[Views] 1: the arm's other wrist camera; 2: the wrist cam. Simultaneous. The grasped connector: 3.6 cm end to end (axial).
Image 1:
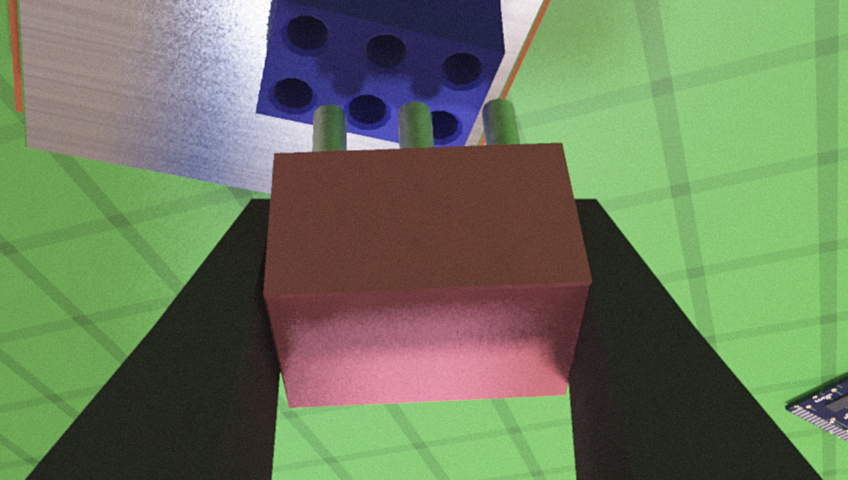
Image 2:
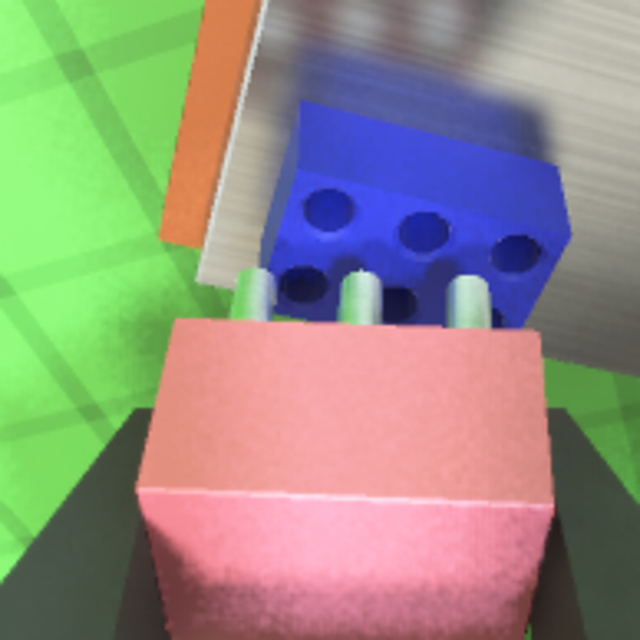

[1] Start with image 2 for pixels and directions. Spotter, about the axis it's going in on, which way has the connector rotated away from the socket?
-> Counterclockwise

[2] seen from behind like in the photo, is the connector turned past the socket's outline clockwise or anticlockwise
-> anticlockwise

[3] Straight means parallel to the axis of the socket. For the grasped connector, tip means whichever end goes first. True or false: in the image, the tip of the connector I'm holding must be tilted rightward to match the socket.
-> False

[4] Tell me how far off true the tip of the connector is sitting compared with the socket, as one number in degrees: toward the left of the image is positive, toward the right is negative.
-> -3°

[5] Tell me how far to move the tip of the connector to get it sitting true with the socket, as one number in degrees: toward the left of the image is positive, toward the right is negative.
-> 3°

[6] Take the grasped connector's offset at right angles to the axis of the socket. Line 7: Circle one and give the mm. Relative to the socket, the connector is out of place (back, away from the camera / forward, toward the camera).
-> Forward, toward the camera, 2.0 mm

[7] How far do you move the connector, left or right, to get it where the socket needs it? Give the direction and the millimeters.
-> 5.9 mm right

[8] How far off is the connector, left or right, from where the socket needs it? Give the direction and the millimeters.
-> 5.9 mm left
